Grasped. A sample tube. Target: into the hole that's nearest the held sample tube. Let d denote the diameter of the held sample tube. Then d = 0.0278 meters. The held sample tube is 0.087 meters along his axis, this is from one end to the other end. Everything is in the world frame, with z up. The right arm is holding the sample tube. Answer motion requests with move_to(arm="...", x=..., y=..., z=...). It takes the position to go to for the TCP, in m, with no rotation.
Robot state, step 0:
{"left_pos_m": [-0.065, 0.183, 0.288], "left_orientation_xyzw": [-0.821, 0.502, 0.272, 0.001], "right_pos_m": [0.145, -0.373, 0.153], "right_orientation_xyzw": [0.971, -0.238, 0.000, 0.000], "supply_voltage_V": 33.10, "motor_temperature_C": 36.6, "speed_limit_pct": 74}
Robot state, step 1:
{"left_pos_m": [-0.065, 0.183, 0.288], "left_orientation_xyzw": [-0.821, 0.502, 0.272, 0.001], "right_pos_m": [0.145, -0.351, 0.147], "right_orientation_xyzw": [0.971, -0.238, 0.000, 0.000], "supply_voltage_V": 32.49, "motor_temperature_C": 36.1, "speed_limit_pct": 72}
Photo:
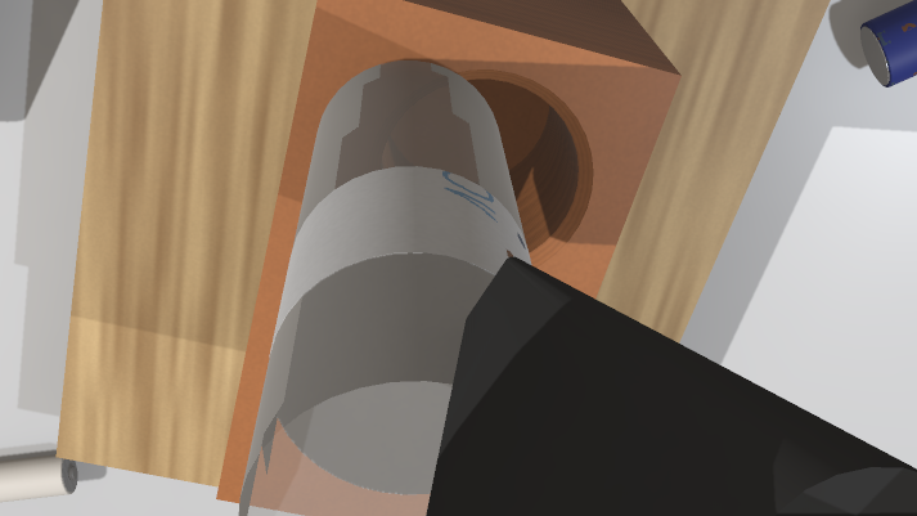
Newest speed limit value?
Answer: 72%
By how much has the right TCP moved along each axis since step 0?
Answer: [0.000, 0.022, -0.006]
